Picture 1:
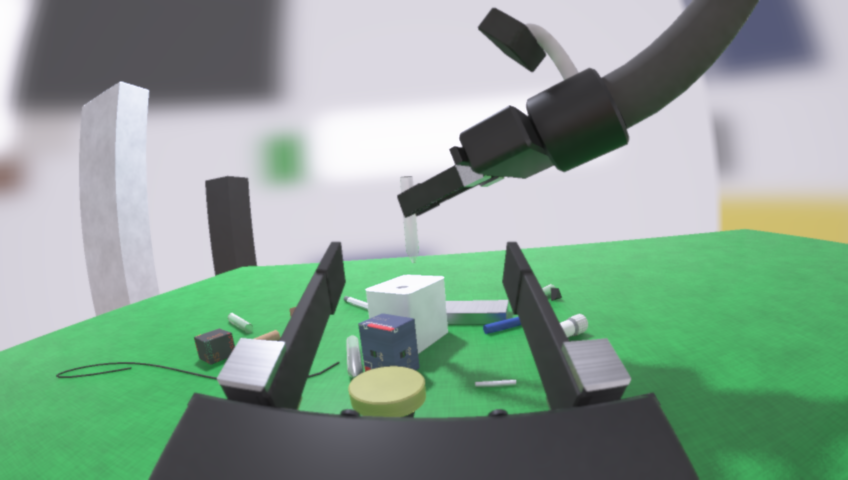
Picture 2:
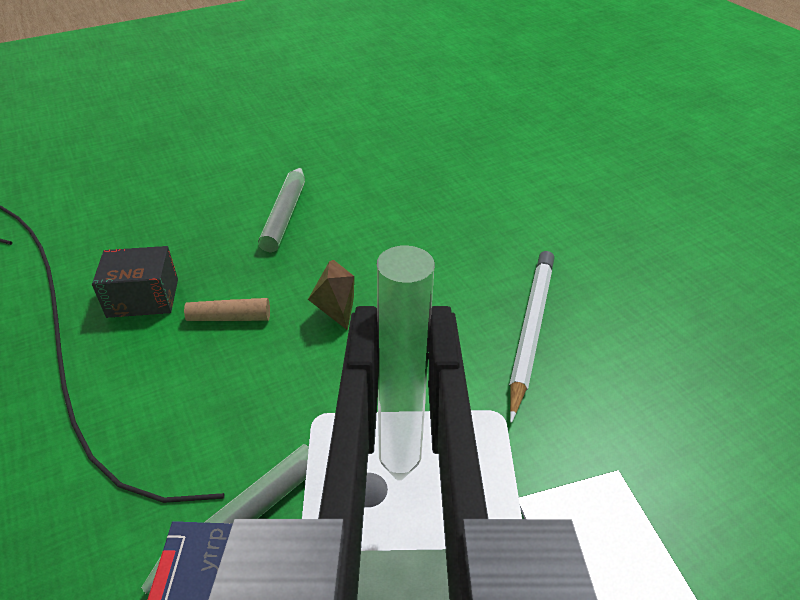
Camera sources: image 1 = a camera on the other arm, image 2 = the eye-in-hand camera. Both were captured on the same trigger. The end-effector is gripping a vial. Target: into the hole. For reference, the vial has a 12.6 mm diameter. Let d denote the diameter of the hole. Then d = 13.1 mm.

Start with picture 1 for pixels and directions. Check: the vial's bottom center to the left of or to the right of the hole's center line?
Right
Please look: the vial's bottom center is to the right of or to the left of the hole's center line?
Right
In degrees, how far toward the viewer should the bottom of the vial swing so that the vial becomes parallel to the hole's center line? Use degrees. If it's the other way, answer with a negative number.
-1
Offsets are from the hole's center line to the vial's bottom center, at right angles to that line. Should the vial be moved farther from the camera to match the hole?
No
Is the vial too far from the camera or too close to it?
Too far from the camera, by 3.3 mm.
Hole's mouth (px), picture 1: (402, 287)
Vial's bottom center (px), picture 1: (413, 262)
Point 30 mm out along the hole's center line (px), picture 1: (399, 256)
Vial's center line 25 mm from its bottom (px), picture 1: (411, 237)
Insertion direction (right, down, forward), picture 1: [0.08, 0.99, 0.10]
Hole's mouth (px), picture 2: (368, 489)
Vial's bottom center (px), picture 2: (399, 476)
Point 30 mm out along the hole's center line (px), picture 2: (364, 436)
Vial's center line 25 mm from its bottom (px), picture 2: (400, 425)
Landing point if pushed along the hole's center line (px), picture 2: (399, 513)
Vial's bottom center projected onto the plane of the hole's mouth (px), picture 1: (415, 285)
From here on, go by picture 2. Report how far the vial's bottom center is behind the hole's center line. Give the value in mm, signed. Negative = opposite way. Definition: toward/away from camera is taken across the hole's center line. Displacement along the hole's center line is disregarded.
-9.1
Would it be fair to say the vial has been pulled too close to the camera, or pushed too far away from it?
pulled
